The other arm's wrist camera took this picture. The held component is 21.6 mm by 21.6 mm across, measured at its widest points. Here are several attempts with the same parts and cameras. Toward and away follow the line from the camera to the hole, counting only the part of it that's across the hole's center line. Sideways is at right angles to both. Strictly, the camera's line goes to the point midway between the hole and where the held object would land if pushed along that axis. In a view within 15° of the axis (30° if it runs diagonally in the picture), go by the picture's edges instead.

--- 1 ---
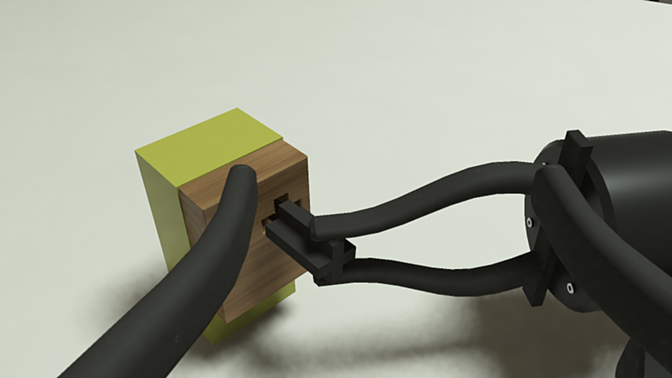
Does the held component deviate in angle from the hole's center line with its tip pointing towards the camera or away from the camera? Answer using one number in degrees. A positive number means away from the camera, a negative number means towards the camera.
0

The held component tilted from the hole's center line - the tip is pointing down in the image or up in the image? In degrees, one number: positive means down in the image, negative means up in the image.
0

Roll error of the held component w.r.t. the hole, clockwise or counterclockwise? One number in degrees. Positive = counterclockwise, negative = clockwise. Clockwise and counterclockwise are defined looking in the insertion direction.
-4

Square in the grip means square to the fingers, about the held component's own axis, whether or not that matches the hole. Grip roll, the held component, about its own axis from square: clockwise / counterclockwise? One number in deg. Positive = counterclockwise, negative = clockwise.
-4

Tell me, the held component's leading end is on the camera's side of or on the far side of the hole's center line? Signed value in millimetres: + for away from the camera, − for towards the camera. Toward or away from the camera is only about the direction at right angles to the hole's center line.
-2.3
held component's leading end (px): [284, 221]
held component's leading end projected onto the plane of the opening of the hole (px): [278, 216]
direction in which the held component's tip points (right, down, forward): [-0.67, -0.45, 0.59]
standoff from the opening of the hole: 4.6 mm

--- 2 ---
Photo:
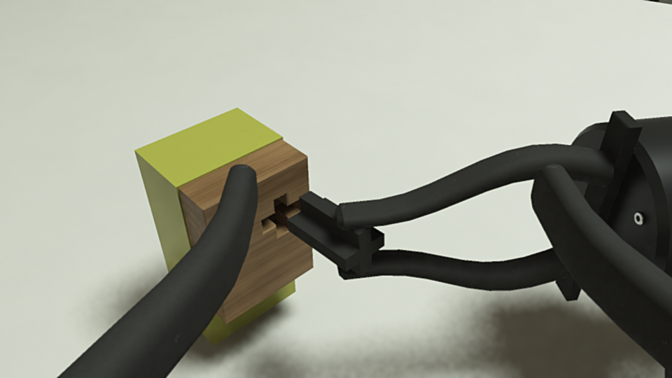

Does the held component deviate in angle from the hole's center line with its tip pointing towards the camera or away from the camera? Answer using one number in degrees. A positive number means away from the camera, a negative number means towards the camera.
4

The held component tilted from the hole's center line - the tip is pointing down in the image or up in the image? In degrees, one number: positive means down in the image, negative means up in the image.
2

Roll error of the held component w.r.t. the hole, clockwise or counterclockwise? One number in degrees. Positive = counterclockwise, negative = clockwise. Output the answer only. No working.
0

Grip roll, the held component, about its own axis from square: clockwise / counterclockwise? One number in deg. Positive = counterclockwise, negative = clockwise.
0

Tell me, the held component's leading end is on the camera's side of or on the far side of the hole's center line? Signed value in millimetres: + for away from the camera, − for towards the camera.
-10.5
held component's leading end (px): [307, 213]
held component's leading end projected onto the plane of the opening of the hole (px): [280, 194]
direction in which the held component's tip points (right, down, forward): [-0.67, -0.39, 0.64]
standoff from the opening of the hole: 18.6 mm

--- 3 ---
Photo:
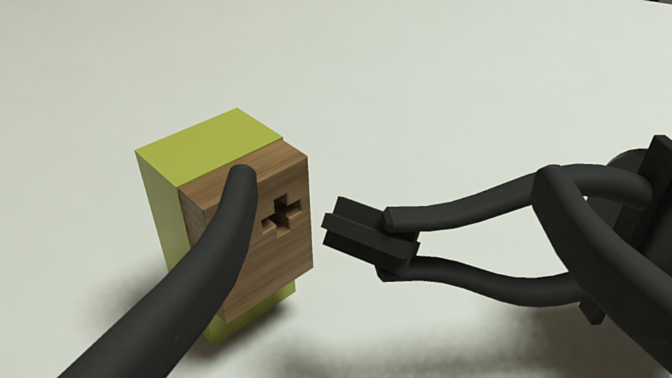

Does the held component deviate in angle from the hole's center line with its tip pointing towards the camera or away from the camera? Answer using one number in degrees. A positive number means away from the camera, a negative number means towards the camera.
-12

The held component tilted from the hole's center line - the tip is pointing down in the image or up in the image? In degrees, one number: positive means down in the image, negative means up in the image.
14

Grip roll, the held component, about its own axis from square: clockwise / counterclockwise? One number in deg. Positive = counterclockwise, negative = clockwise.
-32

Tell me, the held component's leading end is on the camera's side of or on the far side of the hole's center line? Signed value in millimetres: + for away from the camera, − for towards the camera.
-8.8
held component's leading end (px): [333, 220]
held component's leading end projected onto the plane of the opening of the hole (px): [288, 188]
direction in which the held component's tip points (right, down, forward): [-0.87, -0.31, 0.38]
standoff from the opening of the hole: 30.6 mm

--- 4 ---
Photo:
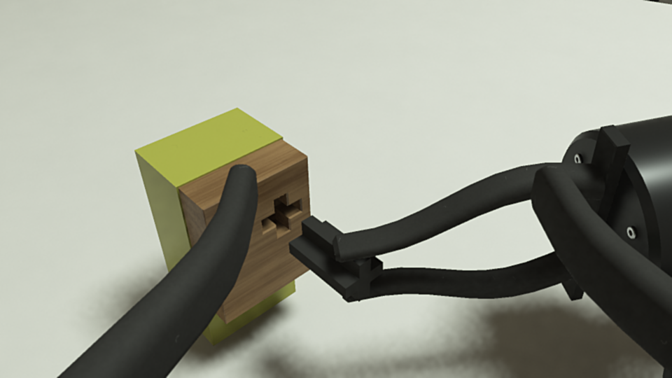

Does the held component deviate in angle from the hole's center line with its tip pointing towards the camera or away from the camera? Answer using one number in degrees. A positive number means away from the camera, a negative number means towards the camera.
0

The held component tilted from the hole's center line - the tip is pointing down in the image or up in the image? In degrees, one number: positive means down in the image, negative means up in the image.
0

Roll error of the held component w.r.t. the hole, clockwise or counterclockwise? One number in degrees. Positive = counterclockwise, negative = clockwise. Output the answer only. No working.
0

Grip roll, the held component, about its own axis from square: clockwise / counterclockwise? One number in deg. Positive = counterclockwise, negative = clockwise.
-8
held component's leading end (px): [307, 236]
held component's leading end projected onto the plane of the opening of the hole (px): [282, 216]
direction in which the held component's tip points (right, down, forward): [-0.67, -0.45, 0.59]
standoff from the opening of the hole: 18.8 mm

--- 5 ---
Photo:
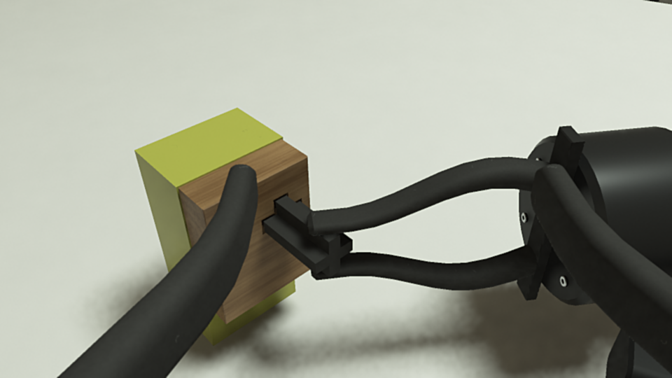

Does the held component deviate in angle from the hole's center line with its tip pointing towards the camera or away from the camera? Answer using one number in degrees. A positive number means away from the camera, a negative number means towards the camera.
0

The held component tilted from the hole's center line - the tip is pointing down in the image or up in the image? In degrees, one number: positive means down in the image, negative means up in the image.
0

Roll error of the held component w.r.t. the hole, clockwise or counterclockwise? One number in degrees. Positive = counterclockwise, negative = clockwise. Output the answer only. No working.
0

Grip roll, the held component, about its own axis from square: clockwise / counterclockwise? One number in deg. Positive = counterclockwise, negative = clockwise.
0

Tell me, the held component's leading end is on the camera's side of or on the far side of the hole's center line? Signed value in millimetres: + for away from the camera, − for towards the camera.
0.0
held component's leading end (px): [282, 216]
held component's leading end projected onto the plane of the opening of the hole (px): [282, 216]
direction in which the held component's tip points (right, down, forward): [-0.67, -0.45, 0.59]
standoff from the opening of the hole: 0.1 mm

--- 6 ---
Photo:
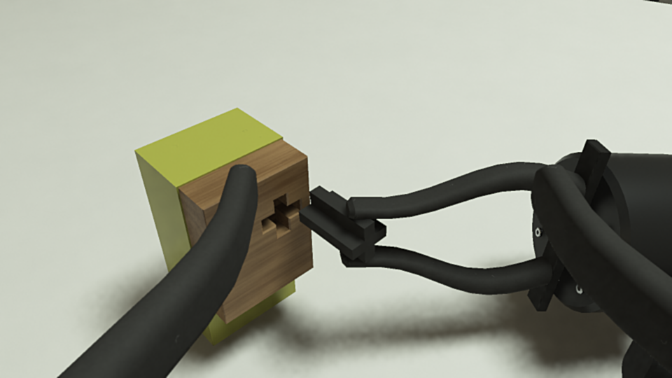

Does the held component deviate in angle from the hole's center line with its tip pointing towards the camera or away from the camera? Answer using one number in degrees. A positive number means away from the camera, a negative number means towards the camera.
0

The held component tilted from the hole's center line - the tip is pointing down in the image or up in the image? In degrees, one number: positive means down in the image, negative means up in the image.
1

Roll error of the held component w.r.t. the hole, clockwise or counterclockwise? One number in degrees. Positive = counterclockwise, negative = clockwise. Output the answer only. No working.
3

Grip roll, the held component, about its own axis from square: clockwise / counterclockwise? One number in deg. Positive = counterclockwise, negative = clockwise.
12

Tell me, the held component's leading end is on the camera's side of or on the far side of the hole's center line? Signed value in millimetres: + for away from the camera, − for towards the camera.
11.6
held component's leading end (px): [316, 205]
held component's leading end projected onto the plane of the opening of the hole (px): [311, 202]
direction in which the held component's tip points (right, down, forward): [-0.68, -0.44, 0.59]
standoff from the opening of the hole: 3.5 mm

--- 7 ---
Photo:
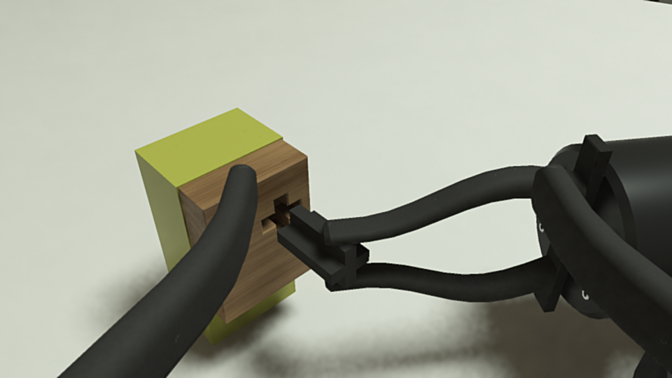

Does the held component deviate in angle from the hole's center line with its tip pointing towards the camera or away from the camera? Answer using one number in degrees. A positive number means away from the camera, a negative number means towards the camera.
1

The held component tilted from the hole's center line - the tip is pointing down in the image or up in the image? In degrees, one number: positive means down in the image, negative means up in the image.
0

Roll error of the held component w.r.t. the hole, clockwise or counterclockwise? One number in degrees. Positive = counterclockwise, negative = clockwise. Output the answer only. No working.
-1

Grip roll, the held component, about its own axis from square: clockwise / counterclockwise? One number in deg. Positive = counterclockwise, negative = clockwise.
0

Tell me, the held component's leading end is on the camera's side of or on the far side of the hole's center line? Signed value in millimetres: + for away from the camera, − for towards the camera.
-2.3
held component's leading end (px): [296, 225]
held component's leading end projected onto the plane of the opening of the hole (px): [280, 213]
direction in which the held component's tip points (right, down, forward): [-0.66, -0.44, 0.61]
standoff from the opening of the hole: 11.6 mm

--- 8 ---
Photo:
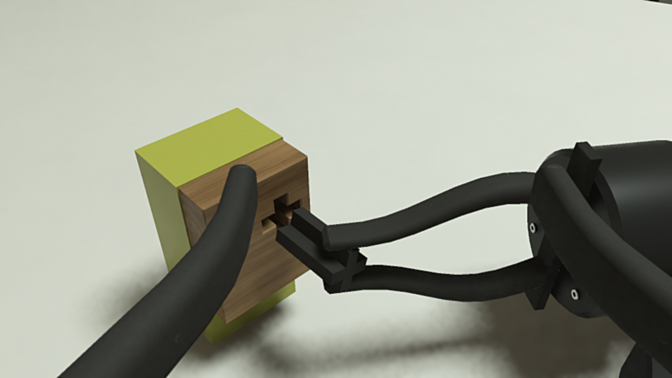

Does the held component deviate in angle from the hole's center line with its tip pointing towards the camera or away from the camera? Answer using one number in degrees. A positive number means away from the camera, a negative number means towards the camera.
-2

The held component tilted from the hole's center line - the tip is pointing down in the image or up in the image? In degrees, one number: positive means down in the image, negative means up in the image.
0

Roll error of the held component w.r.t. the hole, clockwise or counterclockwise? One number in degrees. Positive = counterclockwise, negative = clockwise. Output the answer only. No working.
-15

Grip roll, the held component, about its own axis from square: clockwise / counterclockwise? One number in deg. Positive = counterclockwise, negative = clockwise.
-15

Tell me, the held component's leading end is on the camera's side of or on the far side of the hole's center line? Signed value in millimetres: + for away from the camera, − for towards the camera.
2.0
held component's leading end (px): [294, 228]
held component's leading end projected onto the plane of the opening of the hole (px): [283, 219]
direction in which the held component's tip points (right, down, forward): [-0.69, -0.47, 0.55]
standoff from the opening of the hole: 8.4 mm
